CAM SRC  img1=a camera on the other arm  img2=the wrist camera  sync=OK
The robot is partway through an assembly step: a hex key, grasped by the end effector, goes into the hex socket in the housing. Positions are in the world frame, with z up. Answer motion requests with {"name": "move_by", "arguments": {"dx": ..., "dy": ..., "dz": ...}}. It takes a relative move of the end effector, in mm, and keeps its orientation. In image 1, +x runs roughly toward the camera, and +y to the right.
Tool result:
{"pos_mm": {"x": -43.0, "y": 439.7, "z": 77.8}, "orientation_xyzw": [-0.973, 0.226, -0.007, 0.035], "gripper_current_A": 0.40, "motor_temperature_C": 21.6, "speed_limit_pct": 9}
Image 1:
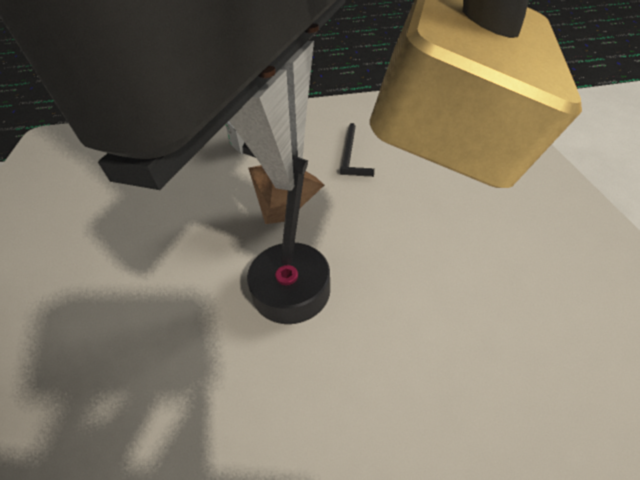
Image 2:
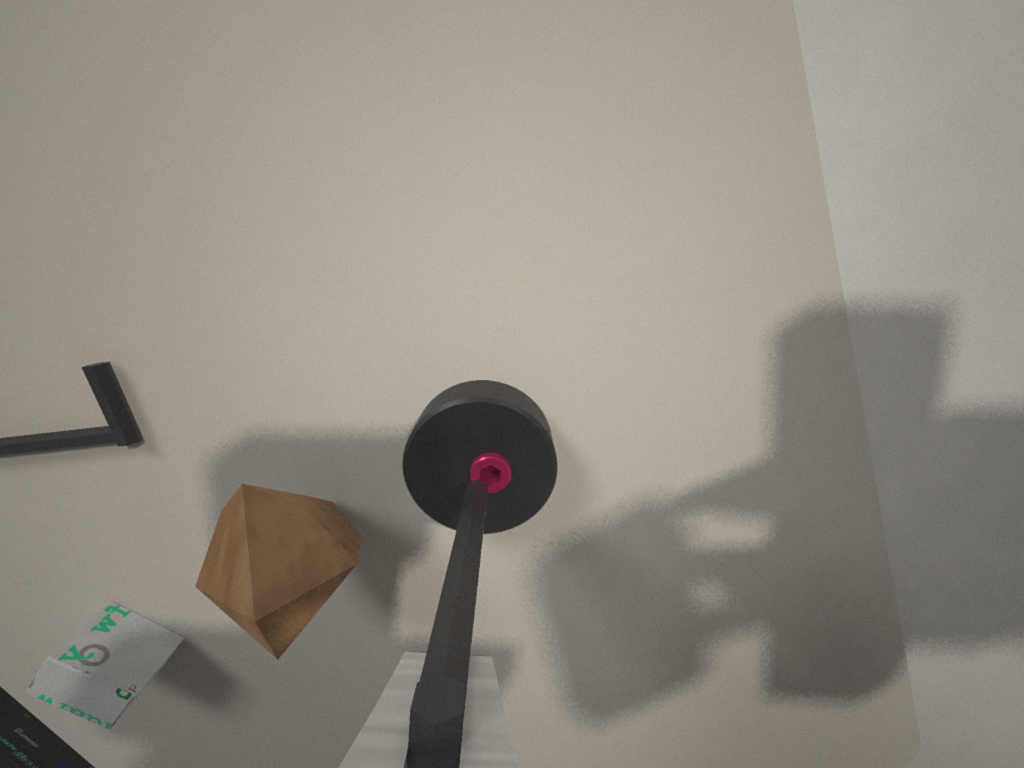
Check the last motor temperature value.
21.6 C
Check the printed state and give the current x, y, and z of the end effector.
{"x": -43.0, "y": 439.7, "z": 77.8}
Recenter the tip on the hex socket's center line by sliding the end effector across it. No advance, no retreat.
{"name": "move_by", "arguments": {"dx": 3.1, "dy": -0.6, "dz": 0.0}}
